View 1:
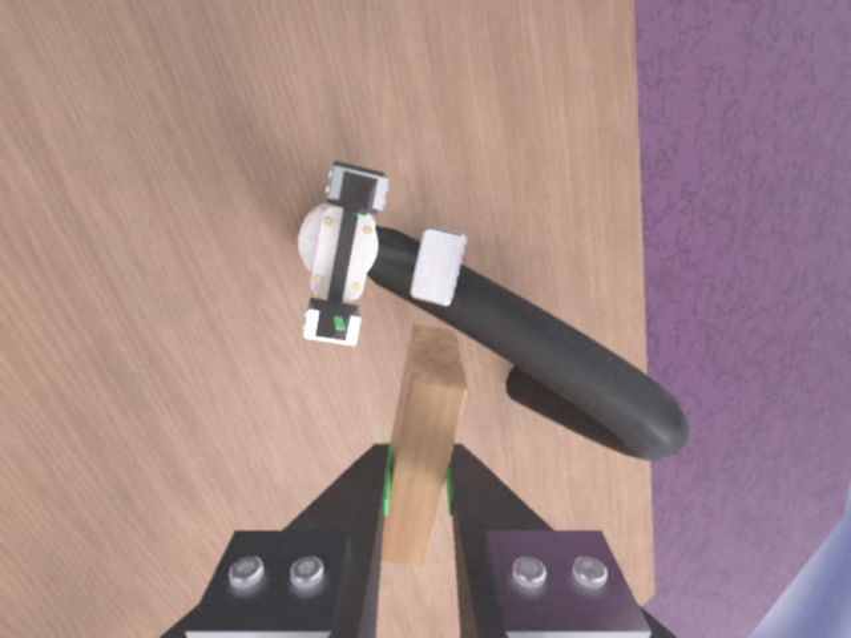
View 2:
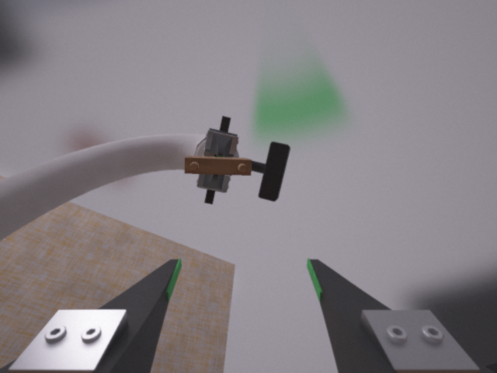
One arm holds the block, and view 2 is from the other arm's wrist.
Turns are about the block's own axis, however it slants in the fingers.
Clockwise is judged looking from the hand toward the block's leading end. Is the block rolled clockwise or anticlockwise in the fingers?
Clockwise
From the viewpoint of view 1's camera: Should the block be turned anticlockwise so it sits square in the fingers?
Yes
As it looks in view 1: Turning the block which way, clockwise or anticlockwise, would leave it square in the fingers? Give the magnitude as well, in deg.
Anticlockwise, 10°
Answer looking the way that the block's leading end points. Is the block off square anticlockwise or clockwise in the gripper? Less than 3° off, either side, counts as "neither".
Clockwise
